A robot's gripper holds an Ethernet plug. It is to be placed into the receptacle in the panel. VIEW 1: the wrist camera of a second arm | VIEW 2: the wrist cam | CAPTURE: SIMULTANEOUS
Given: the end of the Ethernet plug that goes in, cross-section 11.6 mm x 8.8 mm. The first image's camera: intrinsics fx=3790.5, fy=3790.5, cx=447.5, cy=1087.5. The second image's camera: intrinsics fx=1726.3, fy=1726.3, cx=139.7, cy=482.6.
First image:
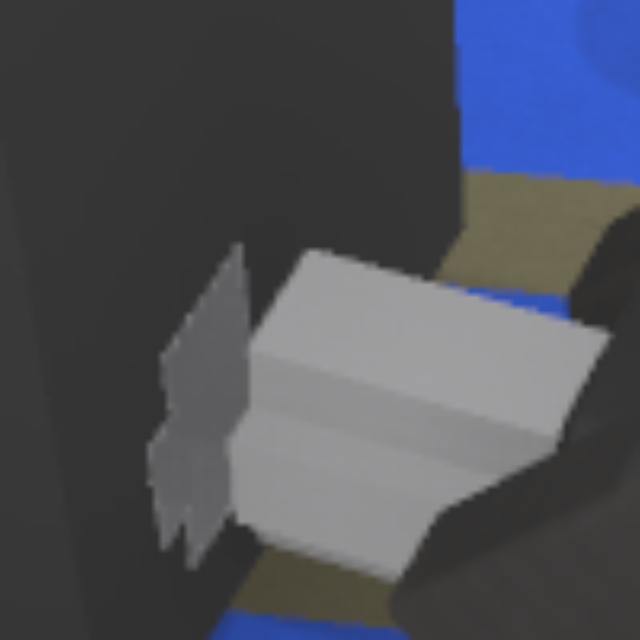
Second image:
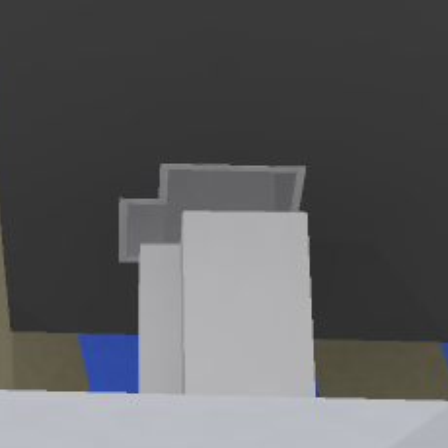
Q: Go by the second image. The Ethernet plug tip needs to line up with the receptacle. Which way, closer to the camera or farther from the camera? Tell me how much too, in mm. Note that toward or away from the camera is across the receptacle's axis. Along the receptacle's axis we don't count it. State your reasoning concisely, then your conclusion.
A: The second image: leading end at (237, 264), receptacle at (225, 233)
The first image: leading end at (279, 395), receptacle at (215, 408)
Let g be the gap along the axis, d the offset away from the second image's camera, and s the offset to the right in the second image
s ≈ 0.6 mm
In the second image it looks 1.8 mm out along the axis: 0.83 g + 0.57 d = 1.8
In the first image it looks -1.3 mm across the axis (down is positive): 0.62 d - 0.78 s = -1.3
Solving: g = 3.1 mm, d = -1.3 mm
=> 1.3 mm farther

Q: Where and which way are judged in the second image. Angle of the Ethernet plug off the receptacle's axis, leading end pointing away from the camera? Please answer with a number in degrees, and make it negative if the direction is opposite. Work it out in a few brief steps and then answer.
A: If it were straight, the Ethernet plug would be seen about 57° from end-on
It's seen about 59° from end-on
Its back end leans 59 - 57 = 2° farther from the camera, so its leading end points closer to the camera
=> -2

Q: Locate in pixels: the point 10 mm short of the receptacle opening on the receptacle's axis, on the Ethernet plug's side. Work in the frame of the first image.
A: (422, 465)

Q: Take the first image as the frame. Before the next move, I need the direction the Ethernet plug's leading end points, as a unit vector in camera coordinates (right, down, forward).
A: [-0.93, -0.31, 0.22]

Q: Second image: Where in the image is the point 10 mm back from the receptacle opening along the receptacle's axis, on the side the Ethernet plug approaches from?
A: (226, 384)

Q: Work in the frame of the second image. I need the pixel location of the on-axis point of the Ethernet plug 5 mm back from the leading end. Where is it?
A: (239, 343)

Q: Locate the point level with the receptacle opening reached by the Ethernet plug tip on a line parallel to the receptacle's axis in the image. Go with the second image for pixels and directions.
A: (236, 220)

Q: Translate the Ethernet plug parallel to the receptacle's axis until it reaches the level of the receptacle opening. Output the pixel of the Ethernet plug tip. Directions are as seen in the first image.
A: (217, 379)

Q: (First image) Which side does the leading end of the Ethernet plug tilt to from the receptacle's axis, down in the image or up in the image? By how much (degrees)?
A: 1° up

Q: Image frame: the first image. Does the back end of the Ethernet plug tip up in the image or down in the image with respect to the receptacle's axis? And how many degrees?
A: 1° down
